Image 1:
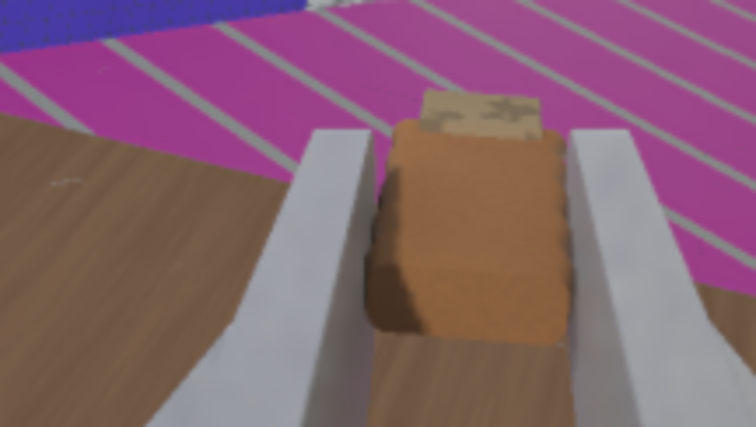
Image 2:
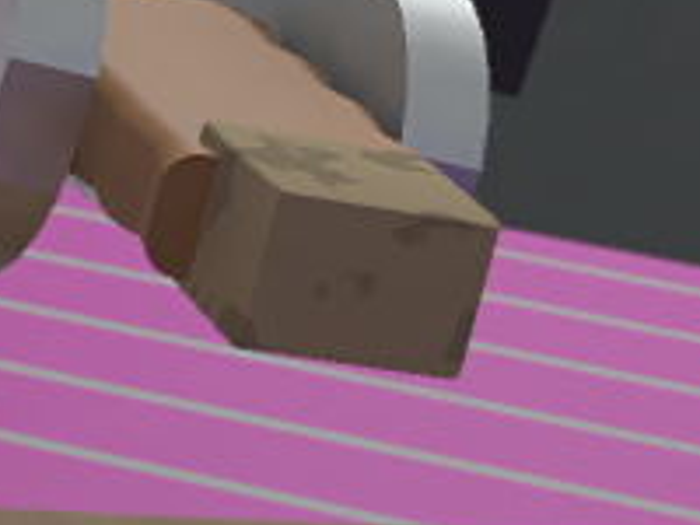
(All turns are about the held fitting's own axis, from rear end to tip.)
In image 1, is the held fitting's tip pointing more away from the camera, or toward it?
Away
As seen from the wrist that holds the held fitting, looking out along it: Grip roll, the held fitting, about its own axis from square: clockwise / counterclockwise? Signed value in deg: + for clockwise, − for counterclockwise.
4
